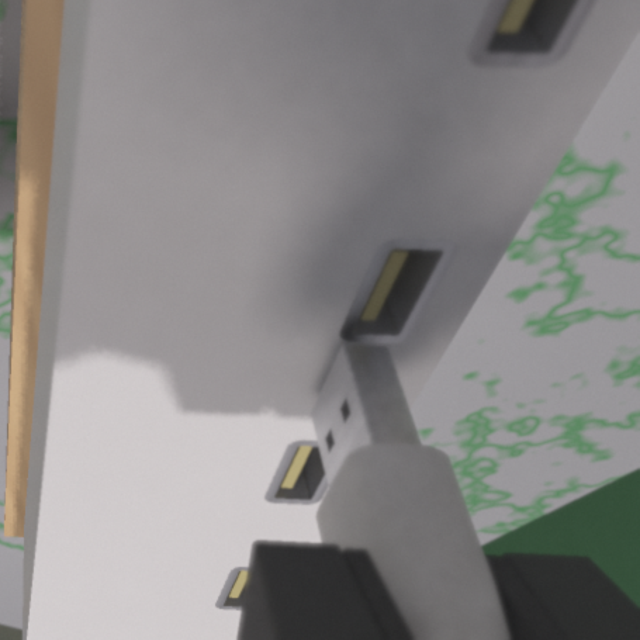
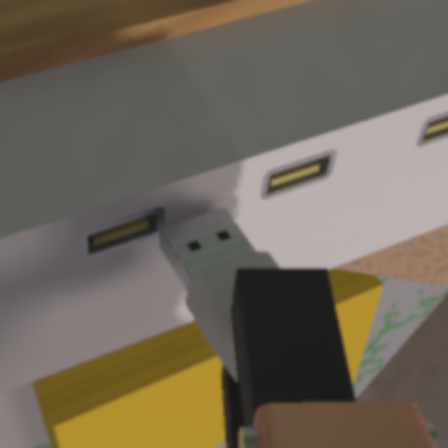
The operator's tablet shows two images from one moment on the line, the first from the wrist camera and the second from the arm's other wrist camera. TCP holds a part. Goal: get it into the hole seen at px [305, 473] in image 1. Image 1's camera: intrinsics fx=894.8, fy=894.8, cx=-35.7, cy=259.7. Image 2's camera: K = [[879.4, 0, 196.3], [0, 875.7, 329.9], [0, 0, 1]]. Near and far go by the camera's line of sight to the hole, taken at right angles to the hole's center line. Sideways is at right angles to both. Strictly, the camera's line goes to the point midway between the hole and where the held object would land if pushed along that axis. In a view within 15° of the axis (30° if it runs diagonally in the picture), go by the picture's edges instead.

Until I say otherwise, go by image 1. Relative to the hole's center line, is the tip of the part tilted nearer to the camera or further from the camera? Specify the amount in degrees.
0.0°

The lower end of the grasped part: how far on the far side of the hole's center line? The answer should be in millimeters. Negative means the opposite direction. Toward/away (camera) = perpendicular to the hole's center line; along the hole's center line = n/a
-20.3

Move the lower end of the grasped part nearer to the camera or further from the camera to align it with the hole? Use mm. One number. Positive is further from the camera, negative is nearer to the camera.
20.3
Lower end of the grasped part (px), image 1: (347, 380)
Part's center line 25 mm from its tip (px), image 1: (418, 623)
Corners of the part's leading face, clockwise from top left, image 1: (341, 342), (388, 344), (351, 414), (309, 412)
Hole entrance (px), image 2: (298, 174)
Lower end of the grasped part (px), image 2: (191, 226)
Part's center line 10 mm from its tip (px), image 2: (220, 268)
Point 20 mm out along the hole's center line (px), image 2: (363, 255)
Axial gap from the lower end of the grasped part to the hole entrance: 1.8 mm
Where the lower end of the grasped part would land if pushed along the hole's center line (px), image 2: (186, 218)
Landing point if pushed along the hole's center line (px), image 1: (343, 366)
